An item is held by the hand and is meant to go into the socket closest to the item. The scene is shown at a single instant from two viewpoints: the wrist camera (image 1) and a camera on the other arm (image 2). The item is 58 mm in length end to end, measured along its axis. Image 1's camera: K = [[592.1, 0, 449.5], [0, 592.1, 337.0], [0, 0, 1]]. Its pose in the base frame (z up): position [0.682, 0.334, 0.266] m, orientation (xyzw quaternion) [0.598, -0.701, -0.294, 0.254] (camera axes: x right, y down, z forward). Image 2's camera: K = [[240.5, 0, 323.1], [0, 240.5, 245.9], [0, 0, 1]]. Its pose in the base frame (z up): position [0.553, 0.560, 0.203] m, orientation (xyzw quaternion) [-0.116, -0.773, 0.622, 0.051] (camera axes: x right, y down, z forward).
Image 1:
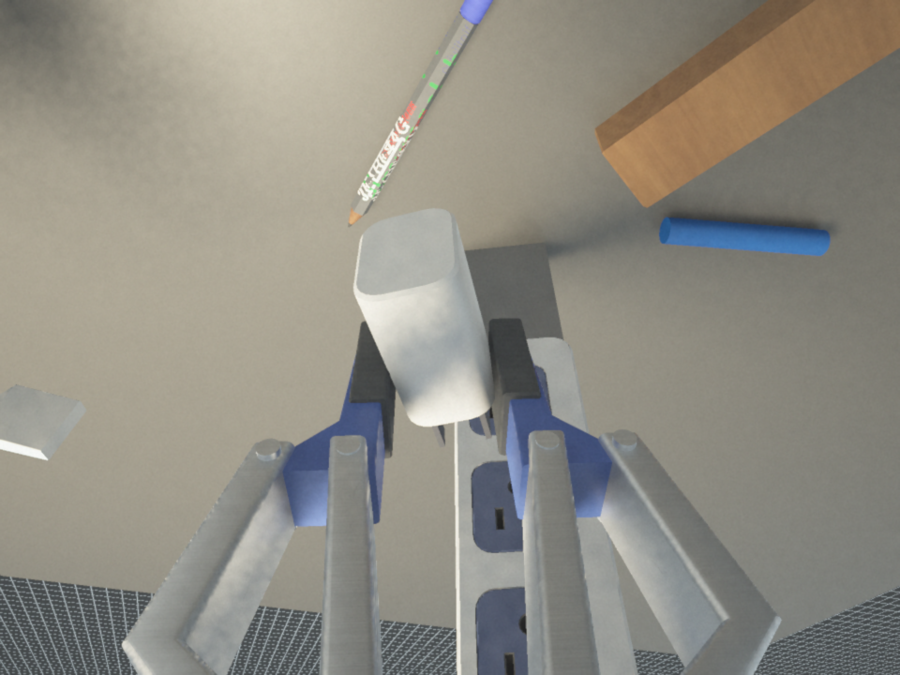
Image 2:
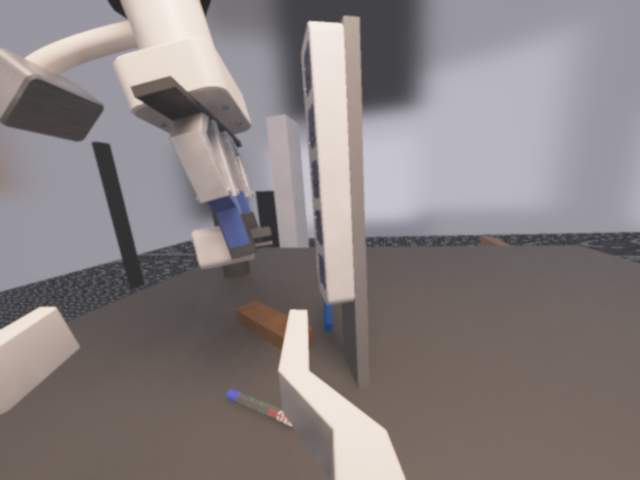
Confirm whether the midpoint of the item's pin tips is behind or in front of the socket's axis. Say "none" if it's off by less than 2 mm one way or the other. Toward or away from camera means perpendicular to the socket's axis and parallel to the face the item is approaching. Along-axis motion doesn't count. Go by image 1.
Behind
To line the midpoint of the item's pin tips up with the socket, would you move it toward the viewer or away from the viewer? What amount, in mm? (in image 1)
Toward, 2.8 mm
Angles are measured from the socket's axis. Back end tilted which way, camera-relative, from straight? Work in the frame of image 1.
Away from the camera.
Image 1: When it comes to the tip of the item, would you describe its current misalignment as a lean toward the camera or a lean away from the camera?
Toward
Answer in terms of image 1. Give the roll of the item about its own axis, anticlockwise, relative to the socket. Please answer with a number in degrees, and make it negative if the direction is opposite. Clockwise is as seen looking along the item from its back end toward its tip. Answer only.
3
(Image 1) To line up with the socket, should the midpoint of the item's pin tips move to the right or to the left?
Right
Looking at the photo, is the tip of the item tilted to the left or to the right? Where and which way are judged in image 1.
To the right.
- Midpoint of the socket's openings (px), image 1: (518, 502)
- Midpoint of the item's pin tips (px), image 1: (464, 420)
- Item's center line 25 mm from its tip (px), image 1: (442, 356)
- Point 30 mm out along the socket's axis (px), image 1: (513, 451)
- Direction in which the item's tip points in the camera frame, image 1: [0.23, 0.72, 0.65]
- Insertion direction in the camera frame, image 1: [0.13, 0.69, 0.71]
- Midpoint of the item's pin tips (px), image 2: (271, 236)
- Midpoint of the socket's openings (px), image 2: (318, 227)
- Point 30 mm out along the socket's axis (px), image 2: (286, 230)
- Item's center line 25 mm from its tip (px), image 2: (241, 241)
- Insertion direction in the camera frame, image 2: [0.97, -0.11, 0.19]
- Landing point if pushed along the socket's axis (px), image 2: (321, 231)
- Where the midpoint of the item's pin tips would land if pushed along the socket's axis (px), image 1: (478, 499)
